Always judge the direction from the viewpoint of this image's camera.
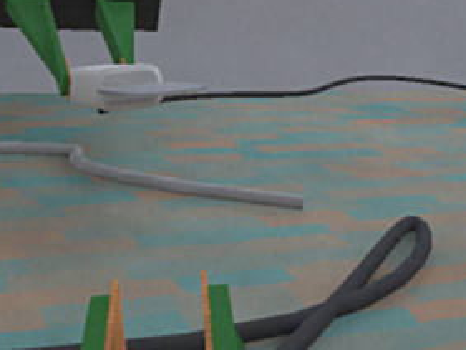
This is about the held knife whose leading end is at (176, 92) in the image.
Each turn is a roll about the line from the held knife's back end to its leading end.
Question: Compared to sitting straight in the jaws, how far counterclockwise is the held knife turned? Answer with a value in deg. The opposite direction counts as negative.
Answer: 7
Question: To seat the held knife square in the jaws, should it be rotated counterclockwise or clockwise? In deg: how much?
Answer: clockwise, 7°
